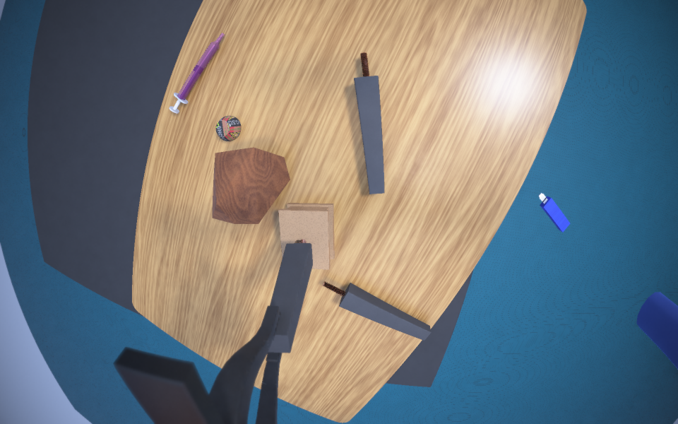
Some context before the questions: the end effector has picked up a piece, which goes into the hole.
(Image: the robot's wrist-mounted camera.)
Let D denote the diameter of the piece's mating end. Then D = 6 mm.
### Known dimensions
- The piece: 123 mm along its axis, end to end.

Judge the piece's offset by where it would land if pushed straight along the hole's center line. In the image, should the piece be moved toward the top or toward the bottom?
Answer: Bottom
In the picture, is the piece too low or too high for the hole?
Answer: It's too high in the picture.
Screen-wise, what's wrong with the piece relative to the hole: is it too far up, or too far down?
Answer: It's too far up on the screen.
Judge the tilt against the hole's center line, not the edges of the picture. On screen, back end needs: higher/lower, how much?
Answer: Higher, 4.5°
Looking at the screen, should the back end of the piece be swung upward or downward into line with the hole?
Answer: upward
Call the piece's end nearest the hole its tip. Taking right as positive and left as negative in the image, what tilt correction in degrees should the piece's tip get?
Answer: 8.8°
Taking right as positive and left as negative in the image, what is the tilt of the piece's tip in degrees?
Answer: -8.8°
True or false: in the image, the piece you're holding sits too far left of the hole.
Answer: False
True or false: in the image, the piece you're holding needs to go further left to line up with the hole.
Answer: True
